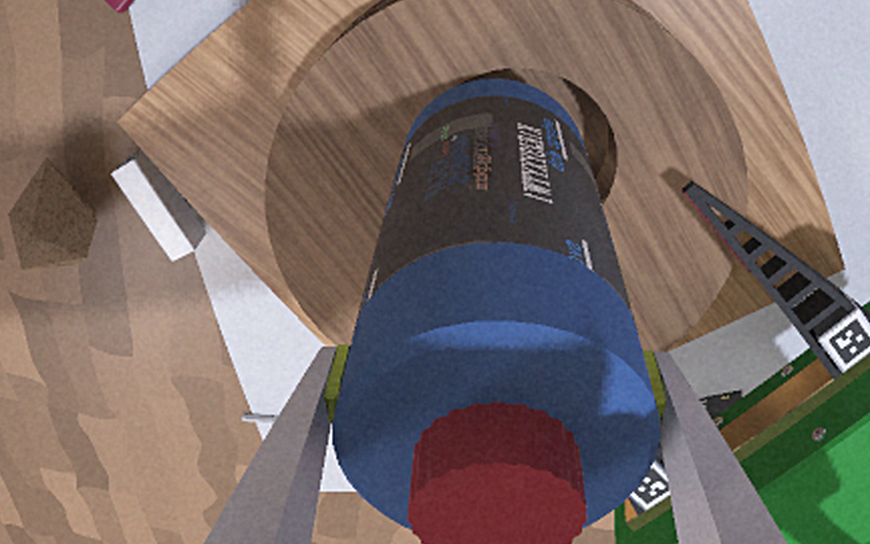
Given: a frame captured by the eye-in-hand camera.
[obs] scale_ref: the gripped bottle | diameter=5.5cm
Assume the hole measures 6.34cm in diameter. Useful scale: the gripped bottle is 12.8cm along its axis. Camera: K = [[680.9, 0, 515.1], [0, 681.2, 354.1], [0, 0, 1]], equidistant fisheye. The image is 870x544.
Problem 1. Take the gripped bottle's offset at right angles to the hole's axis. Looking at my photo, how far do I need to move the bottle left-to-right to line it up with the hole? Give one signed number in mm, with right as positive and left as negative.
+7.0 mm

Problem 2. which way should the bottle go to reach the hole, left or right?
right

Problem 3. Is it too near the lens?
Yes

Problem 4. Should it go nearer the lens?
No

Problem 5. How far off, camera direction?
3.5 mm too close to the camera.
